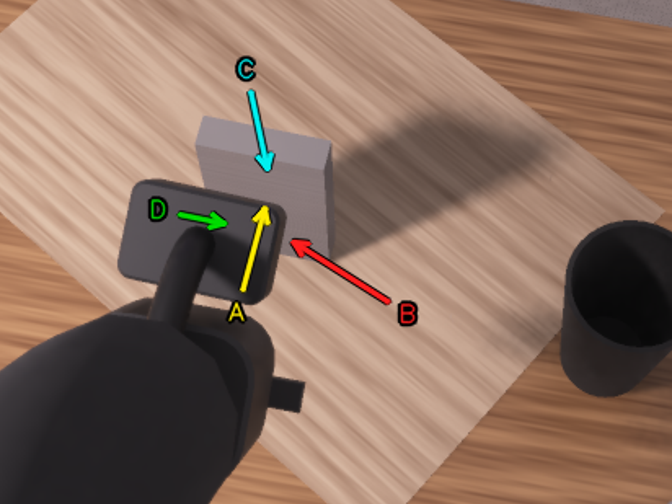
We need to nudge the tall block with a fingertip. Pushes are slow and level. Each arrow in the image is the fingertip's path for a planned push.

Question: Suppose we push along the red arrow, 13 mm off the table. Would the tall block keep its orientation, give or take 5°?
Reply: No
